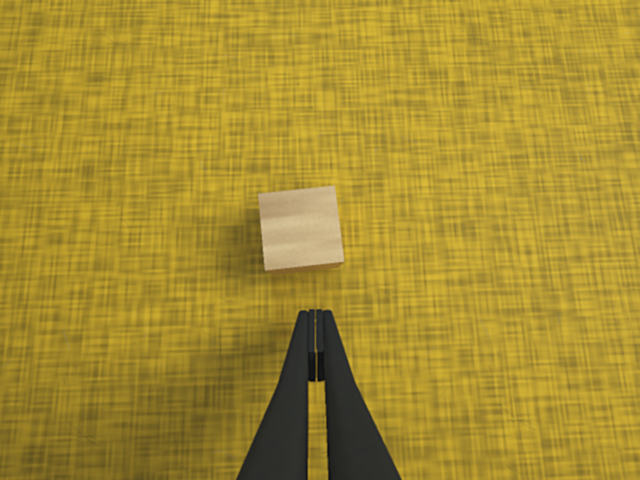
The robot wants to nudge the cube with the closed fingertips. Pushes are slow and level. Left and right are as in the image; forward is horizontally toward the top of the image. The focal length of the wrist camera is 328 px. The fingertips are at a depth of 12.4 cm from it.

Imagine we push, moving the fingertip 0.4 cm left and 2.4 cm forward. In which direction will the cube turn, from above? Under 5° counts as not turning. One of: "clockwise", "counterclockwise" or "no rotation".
no rotation
